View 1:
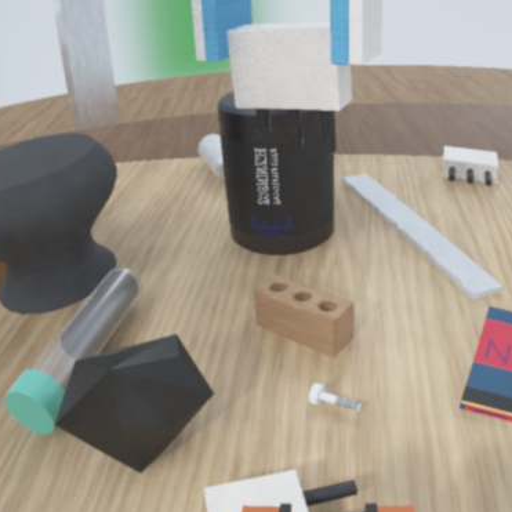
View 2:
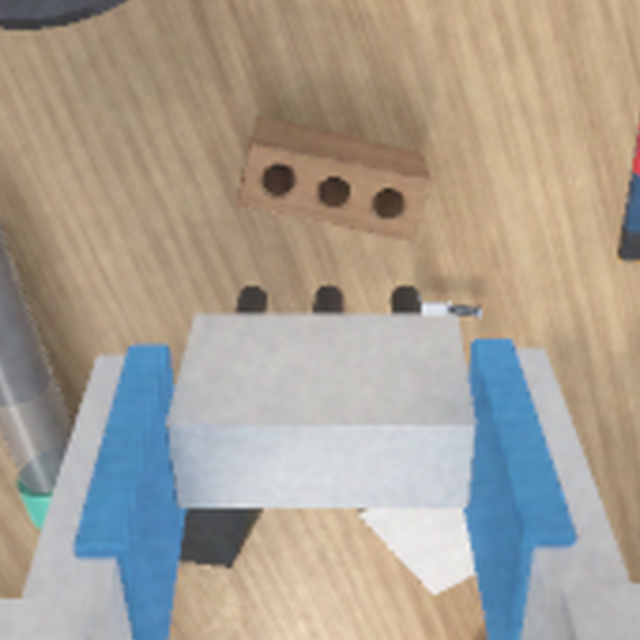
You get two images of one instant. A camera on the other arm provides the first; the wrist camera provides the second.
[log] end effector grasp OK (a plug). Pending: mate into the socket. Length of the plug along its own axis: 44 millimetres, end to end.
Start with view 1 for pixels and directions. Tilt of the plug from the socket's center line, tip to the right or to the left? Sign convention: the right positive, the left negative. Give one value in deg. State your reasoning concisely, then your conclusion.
Tip at (297, 148)
30 mm back along its center line: (290, 65)
If it were straight, that would be at (294, 64)
The difference has a component of 3.9 px to the left
At about 3.06 px/mm, that's 3.9 / 3.06 = 1.3 mm
Its tail end leans asin(1.3 / 30) = 2° that way, so its tip points to the right
Answer: 2
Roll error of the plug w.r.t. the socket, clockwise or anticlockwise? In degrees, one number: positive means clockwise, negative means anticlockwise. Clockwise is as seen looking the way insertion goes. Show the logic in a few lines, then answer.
Across its tip, its midline runs from (260, 146) to (335, 150)
Matched to the socket, that would run from (266, 143) to (331, 154)
So it's rolled about 14° anticlockwise
Answer: -14
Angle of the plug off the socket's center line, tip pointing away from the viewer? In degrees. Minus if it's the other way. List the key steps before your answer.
If it were straight, the plug would be seen about 70° from end-on
It's seen about 70° from end-on
Its tail end leans 70 - 70 = 0°
Answer: 0
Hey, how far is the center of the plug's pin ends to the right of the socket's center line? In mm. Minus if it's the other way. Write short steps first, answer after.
Tip at (297, 148), socket at (302, 295)
Gap along the axis ≈ 58.8 mm
Pushed straight in, it lands at (303, 287)
Its miss has a component of 1.0 px to the right
Scale that way ≈ 2.51 px/mm
Offset = 1.0 / 2.51 = 0.4 mm
Answer: 0.4
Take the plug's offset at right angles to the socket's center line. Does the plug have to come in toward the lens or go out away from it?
in
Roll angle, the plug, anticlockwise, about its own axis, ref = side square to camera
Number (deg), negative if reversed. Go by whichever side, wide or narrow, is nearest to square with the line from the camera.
-24
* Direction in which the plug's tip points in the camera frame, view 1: [0.05, 0.78, 0.63]
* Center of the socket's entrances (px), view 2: (334, 193)
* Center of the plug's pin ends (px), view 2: (329, 298)
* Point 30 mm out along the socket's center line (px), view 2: (337, 252)
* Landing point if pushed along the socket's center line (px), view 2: (324, 169)
